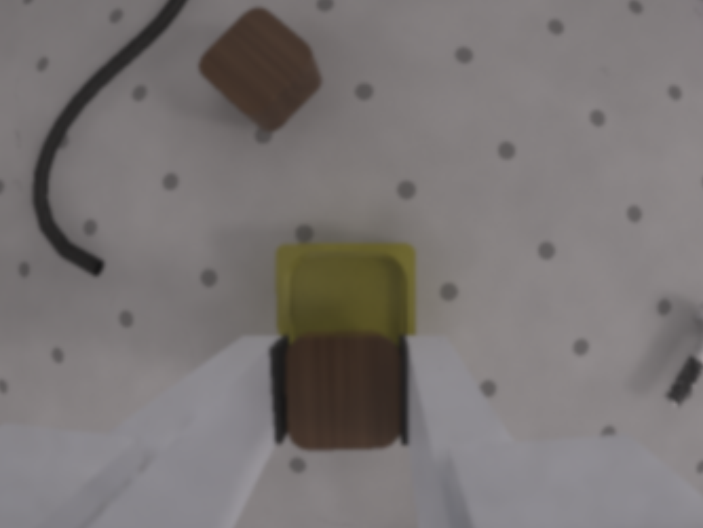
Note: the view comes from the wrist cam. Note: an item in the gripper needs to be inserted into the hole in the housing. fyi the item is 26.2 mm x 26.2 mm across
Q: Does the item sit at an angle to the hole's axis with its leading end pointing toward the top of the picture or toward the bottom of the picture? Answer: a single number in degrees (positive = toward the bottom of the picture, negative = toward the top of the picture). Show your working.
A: Leading end at (342, 379)
20 mm back along its center line: (343, 391)
If it were straight, that would be at (335, 401)
The difference has a component of 9.7 px toward the top of the picture
At about 4.07 px/mm, that's 9.7 / 4.07 = 2.4 mm
Its tail end leans asin(2.4 / 20) = 7° that way, so its leading end points toward the bottom of the picture
Answer: 7

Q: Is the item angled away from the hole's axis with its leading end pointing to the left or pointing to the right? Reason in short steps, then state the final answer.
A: Leading end at (342, 379)
20 mm back along its center line: (343, 391)
If it were straight, that would be at (335, 401)
The difference has a component of 7.9 px to the right
At about 4.24 px/mm, that's 7.9 / 4.24 = 1.9 mm
Its tail end leans asin(1.9 / 20) = 5° that way, so its leading end points to the left
Answer: Left

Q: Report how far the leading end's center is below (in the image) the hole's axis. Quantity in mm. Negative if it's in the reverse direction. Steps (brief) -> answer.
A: Leading end at (342, 379), hole at (345, 313)
Gap along the axis ≈ 4.0 mm
Pushed straight in, it lands at (343, 375)
Its miss has a component of 61.6 px toward the bottom of the picture
Scale that way ≈ 3.55 px/mm
Offset = 61.6 / 3.55 = 17.4 mm
Answer: 17.4
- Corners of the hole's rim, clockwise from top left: (288, 257), (402, 256), (401, 368), (291, 368)
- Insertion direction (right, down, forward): [-0.05, -0.14, 0.99]
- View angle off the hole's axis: 9 deg
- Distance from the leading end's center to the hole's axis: 17.4 mm
